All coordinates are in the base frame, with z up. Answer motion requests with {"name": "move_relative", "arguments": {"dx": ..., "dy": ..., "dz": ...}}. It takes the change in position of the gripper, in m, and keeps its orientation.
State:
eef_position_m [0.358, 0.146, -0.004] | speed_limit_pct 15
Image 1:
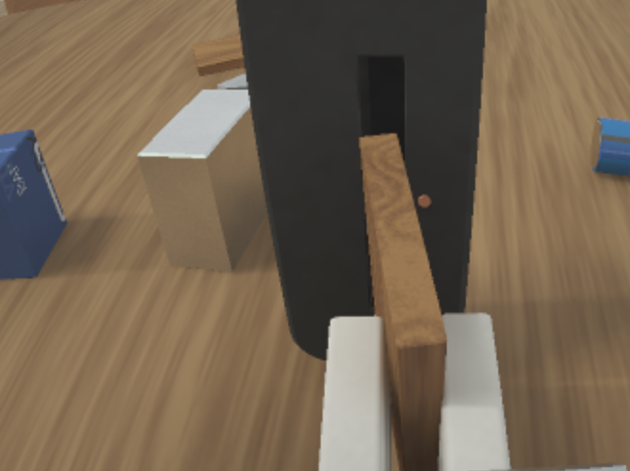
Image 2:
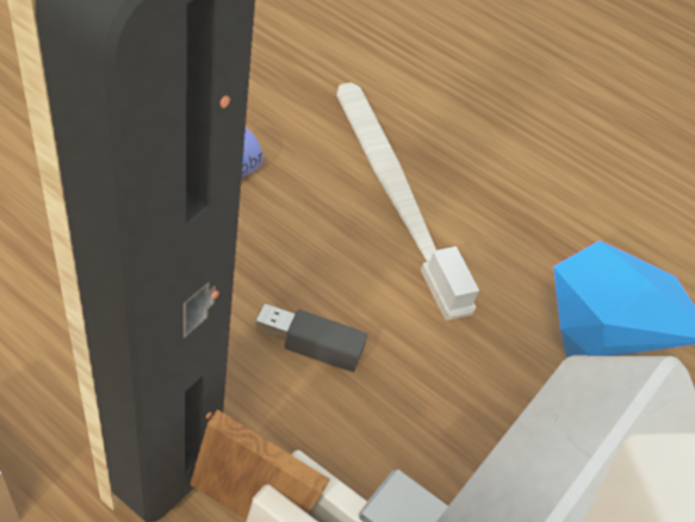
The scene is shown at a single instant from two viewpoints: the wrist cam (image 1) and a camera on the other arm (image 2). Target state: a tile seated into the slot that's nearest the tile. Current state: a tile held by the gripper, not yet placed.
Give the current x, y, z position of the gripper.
[0.358, 0.146, -0.004]
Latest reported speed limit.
15%
